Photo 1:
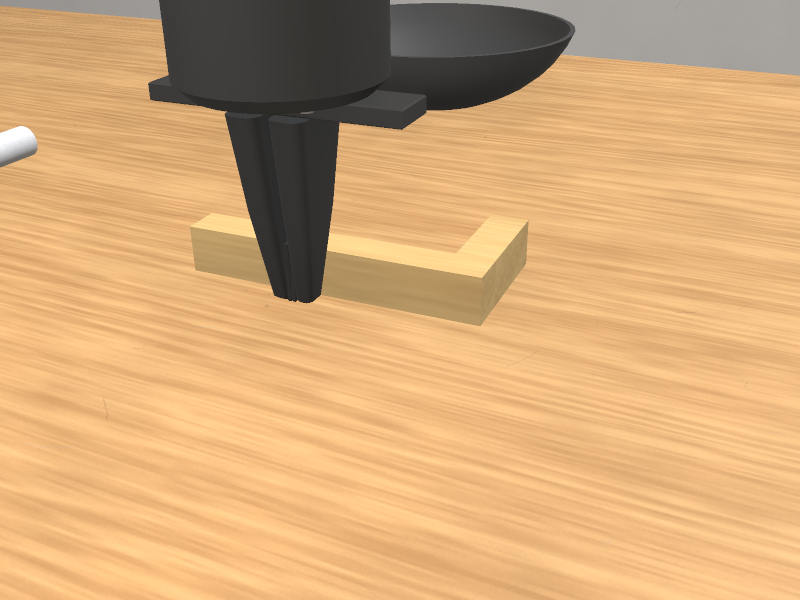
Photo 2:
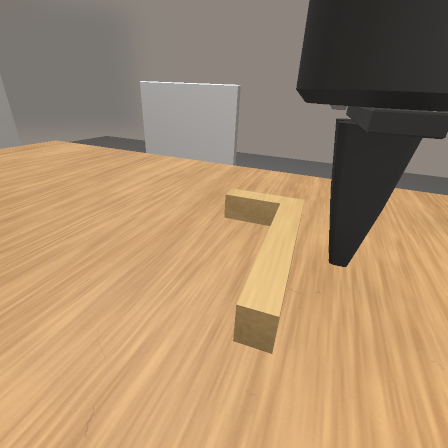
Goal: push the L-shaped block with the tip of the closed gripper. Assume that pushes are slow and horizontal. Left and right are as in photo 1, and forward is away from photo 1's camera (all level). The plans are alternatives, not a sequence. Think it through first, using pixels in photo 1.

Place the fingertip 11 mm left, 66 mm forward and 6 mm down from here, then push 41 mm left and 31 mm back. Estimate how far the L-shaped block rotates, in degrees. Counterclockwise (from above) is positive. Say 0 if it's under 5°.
Center of mass: (376, 264)
Path: (287, 237) to (171, 270)
Looking along the push, its line passes 52 mm right of the center of mass.
Pushing on the right turns it counterclockwise.
Answer: 19

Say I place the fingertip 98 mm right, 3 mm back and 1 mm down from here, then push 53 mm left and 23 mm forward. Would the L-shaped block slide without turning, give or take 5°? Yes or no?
Center of mass: (376, 264)
Path: (582, 301) to (424, 272)
The line of the push goes through the center of mass.
That leaves almost no lever to turn it.
Answer: Yes
